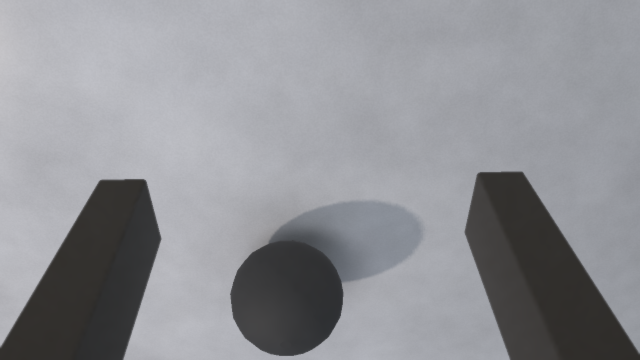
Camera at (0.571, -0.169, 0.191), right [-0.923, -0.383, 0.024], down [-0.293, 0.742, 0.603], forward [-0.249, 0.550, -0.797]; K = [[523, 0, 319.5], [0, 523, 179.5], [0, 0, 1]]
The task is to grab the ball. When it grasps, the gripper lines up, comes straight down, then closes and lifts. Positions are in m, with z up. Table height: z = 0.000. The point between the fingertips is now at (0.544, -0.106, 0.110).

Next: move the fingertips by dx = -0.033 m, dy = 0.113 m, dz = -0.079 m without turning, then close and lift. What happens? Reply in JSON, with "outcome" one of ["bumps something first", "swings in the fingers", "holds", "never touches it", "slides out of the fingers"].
{"outcome": "holds"}
